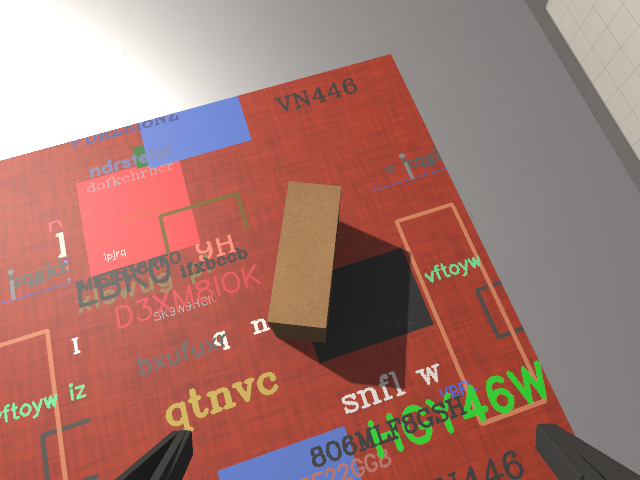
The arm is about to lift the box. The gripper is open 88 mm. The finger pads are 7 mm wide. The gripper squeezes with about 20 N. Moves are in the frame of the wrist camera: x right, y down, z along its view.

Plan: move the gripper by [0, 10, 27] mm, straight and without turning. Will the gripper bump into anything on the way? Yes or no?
No

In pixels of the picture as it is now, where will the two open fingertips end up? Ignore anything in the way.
[217, 437] and [496, 432]
